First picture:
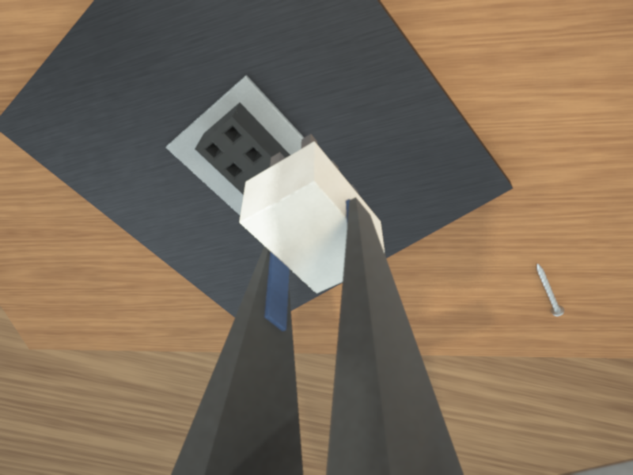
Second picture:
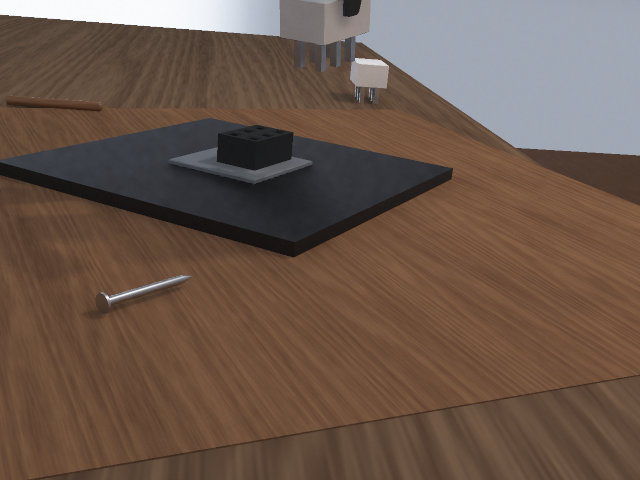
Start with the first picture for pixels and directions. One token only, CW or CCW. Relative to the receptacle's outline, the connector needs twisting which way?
CCW
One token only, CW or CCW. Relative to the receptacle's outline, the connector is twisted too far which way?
CW
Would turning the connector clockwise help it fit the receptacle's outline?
No.
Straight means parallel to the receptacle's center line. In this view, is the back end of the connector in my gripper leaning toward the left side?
No
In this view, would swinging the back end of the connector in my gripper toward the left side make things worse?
No
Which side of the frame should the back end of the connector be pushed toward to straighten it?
Left
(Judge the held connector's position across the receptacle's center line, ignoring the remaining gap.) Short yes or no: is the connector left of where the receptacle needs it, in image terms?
No
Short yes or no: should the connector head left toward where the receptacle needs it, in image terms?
Yes
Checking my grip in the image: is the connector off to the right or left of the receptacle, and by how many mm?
Right, 26.7 mm
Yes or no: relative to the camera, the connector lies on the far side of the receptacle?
No
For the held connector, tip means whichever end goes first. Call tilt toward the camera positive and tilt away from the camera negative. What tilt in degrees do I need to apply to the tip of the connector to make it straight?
-4°
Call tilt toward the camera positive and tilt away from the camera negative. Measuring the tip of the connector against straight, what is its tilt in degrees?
+4°
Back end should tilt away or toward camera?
toward
